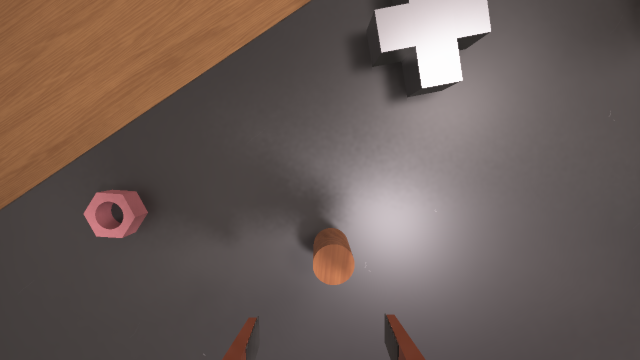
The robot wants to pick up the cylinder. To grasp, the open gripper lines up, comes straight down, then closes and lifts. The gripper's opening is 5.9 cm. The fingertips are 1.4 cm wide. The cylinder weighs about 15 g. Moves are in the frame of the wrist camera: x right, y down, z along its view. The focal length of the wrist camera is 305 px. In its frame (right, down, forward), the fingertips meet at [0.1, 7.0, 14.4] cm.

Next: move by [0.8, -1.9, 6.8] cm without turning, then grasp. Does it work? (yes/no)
yes

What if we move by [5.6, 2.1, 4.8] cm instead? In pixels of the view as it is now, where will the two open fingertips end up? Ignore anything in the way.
[364, 326] and [457, 324]
